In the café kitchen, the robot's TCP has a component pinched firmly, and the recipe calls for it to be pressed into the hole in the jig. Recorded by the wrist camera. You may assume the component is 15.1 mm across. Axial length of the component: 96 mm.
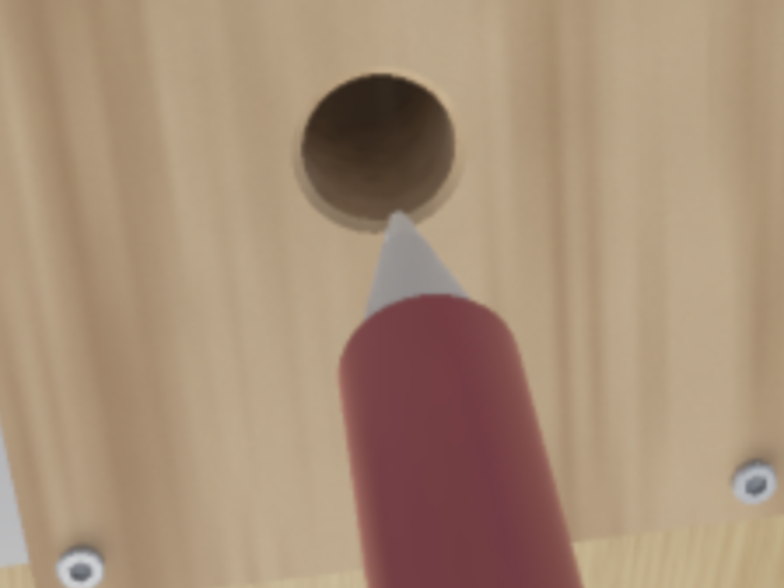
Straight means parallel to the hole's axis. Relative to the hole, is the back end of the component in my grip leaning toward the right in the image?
No

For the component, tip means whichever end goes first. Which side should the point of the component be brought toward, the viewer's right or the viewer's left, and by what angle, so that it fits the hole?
The viewer's left, 2°

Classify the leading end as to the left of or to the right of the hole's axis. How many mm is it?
0.1 mm left

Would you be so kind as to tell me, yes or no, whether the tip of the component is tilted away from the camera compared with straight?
No

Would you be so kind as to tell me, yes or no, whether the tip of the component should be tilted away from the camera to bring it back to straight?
Yes

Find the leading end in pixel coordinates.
(398, 218)

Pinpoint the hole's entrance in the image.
(380, 152)

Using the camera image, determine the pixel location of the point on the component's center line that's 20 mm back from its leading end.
(423, 339)

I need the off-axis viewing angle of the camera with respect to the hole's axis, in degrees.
22

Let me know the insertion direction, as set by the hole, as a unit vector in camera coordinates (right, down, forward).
[-0.14, -0.49, 0.86]

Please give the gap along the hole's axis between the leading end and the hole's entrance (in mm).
17.0

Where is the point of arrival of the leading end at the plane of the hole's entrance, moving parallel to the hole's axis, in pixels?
(379, 152)
